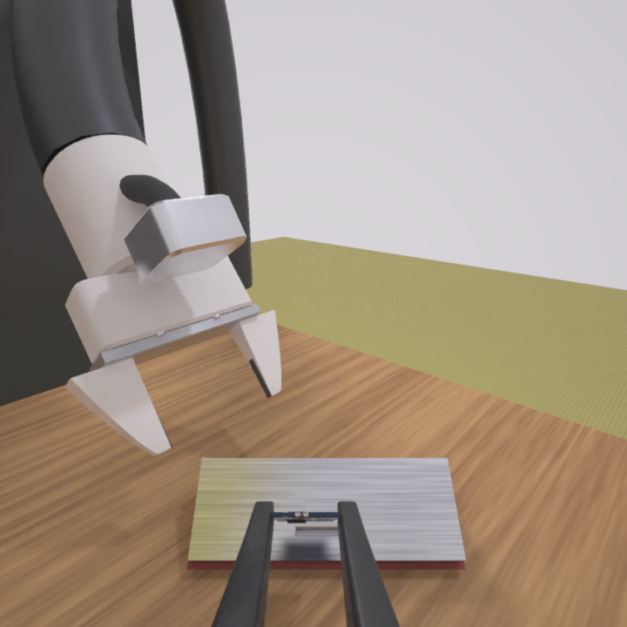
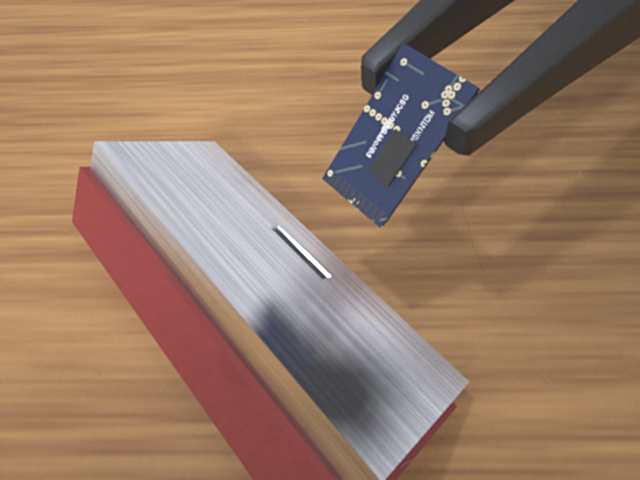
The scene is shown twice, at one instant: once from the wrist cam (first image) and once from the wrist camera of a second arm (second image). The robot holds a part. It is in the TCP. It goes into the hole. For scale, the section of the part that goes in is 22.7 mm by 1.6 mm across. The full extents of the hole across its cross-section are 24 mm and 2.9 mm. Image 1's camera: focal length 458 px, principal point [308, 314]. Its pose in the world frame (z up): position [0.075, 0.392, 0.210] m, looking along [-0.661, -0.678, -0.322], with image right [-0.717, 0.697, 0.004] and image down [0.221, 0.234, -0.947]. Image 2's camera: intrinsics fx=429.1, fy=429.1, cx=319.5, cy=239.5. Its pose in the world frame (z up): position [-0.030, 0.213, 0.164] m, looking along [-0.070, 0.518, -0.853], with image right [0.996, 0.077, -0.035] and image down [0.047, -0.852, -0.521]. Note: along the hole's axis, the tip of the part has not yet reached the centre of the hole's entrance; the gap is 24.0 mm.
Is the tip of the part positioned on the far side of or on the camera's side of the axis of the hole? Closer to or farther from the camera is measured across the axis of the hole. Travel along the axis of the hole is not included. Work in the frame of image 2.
Camera's side

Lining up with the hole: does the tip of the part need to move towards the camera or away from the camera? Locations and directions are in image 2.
Away

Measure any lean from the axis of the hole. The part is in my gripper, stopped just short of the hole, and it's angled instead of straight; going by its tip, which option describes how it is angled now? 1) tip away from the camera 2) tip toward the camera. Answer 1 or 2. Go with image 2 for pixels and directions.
2

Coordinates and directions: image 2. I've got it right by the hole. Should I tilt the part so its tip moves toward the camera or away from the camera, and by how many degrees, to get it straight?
Tip away from the camera, 9°
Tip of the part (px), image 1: [305, 519]
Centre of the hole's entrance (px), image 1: [322, 531]
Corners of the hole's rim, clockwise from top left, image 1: [295, 527], [348, 527], [348, 534], [295, 534]
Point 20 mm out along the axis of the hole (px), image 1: [323, 521]
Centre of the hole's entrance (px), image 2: [299, 251]
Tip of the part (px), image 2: [351, 202]
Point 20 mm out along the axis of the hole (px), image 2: [325, 198]
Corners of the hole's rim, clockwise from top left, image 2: [271, 227], [278, 226], [328, 275], [322, 278]
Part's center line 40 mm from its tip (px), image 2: [440, 65]
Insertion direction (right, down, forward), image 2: [-0.40, 0.76, 0.51]
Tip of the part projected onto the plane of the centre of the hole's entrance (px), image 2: [316, 267]
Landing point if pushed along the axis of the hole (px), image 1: [305, 531]
